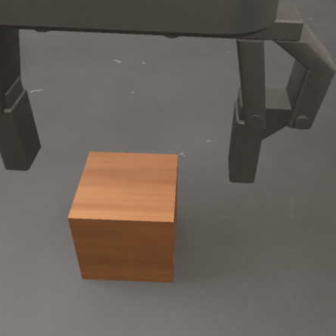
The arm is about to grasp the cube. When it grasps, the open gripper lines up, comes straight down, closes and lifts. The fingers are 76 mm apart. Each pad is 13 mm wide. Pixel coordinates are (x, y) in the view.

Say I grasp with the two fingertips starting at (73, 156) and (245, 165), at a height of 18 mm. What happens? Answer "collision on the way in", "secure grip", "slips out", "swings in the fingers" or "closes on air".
closes on air
